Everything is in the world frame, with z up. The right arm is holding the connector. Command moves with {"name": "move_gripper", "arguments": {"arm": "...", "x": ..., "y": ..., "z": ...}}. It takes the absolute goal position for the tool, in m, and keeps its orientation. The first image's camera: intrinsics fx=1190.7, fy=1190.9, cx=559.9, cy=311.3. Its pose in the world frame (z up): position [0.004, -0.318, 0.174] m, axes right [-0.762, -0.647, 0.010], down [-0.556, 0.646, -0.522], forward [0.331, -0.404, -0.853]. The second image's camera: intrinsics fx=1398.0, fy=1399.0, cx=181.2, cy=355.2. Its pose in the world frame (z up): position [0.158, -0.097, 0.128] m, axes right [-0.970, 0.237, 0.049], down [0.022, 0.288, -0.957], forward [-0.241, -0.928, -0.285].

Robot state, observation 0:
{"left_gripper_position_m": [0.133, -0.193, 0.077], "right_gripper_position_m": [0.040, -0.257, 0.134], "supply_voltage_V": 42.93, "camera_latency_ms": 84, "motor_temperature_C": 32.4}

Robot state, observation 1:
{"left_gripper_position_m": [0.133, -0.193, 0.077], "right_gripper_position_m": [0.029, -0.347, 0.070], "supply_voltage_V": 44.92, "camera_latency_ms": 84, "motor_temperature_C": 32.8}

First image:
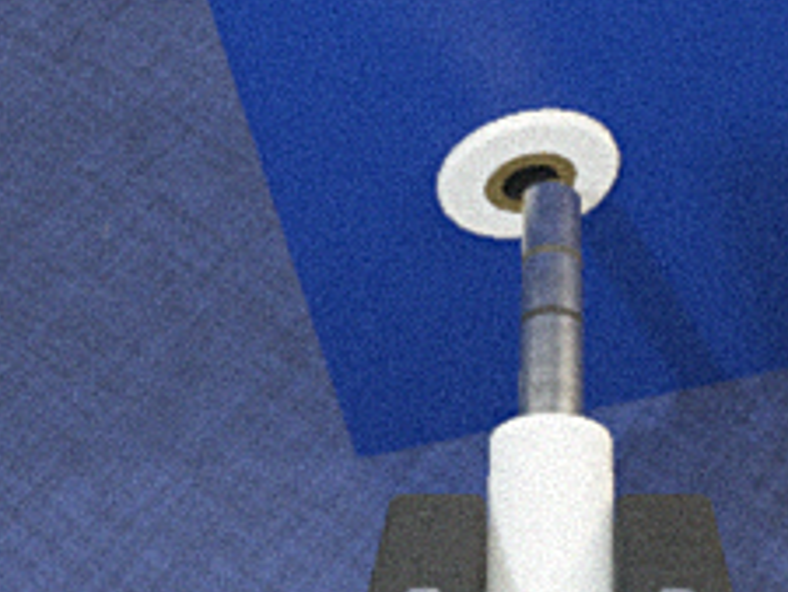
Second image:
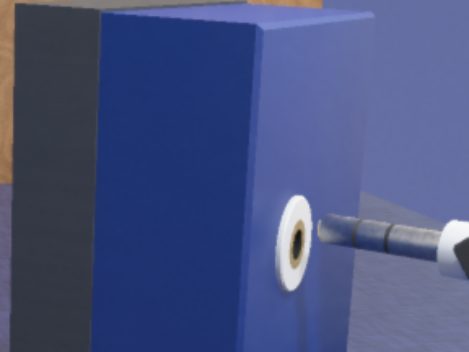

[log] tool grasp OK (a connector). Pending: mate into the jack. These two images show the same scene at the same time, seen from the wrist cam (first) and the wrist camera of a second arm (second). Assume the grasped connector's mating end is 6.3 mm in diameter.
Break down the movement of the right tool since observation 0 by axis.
[-0.011, -0.090, -0.064]
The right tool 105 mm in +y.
{"name": "move_gripper", "arguments": {"arm": "right", "x": 0.029, "y": -0.242, "z": 0.070}}
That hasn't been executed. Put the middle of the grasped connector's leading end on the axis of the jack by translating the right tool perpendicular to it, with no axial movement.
{"name": "move_gripper", "arguments": {"arm": "right", "x": 0.030, "y": -0.346, "z": 0.066}}
